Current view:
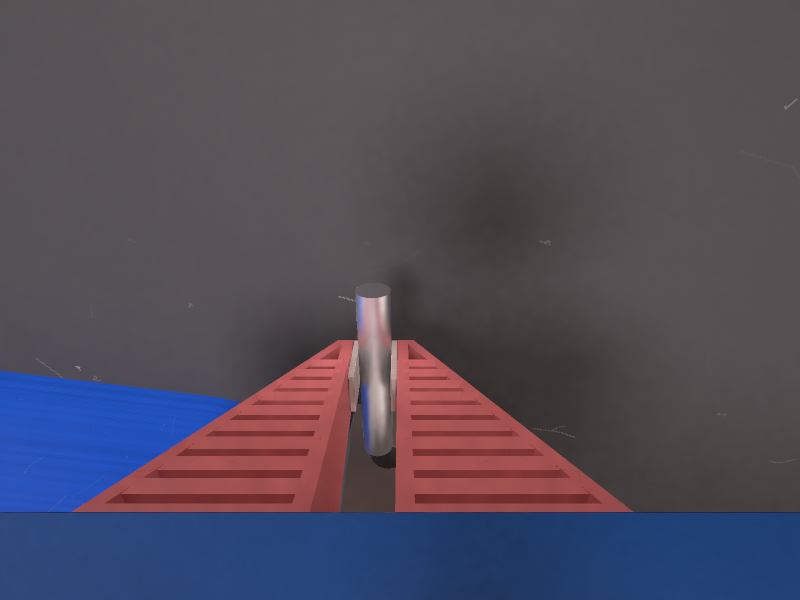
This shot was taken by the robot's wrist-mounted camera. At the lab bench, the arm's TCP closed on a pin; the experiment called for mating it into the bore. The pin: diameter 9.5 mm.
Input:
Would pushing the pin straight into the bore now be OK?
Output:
No. Tilt the pin's back end 13° to the right, pivoting on its tip. Move the pin 4 mm to the right and 5 mm further from the camera. Then slide it straight in.
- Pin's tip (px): (378, 444)
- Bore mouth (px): (386, 455)
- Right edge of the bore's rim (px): (400, 459)
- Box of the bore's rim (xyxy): [371, 443, 400, 467]
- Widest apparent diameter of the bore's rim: 30 px
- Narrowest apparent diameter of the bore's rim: 24 px
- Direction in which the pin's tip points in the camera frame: [0.00, 0.89, 0.45]
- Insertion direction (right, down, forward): [-0.22, 0.86, 0.45]
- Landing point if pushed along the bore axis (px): (372, 464)
